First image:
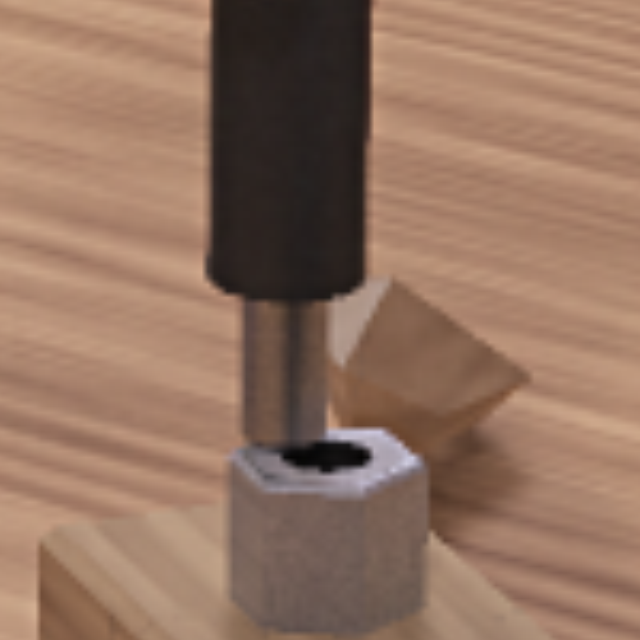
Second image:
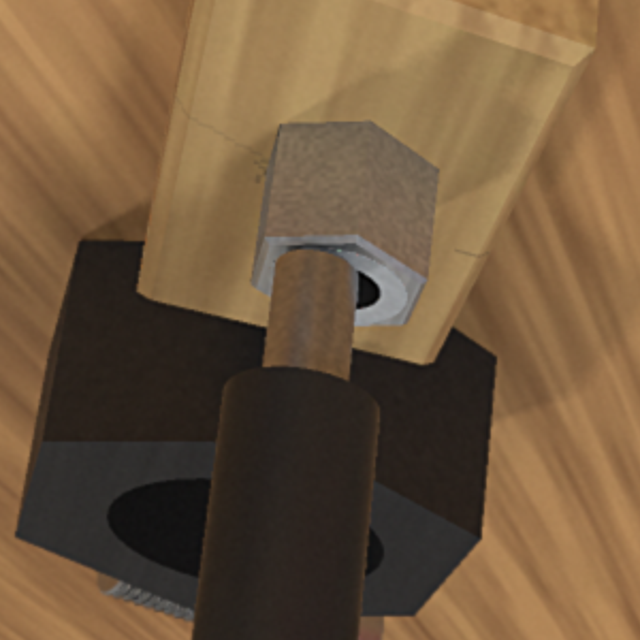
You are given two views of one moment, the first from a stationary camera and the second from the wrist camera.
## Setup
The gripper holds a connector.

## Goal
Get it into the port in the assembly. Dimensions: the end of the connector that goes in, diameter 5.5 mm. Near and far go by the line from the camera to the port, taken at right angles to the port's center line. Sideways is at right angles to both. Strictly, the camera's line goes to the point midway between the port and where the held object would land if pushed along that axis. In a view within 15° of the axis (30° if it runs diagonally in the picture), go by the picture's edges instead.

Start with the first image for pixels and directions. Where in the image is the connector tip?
(283, 443)
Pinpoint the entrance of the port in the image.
(327, 456)
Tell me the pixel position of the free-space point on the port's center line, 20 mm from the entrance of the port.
(328, 150)
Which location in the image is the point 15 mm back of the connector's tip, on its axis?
(287, 215)
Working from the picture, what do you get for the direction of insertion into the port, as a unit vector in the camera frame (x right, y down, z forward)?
[0.00, 0.91, 0.41]
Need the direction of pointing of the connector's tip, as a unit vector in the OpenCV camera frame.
[-0.02, 0.91, 0.41]
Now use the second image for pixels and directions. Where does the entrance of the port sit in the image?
(338, 286)
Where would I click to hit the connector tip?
(318, 262)
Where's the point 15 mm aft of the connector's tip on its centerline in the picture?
(296, 457)
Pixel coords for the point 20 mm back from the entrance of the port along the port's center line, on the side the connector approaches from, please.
(306, 544)
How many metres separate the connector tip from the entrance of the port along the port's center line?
0.000 m
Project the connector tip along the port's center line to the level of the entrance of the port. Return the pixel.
(318, 260)
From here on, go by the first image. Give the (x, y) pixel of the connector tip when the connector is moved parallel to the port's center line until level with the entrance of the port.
(283, 445)
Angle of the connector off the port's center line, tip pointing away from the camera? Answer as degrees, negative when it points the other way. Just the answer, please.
0.0
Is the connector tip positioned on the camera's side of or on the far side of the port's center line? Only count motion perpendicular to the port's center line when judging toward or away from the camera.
Far side
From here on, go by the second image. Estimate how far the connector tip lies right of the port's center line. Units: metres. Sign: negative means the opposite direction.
-0.002
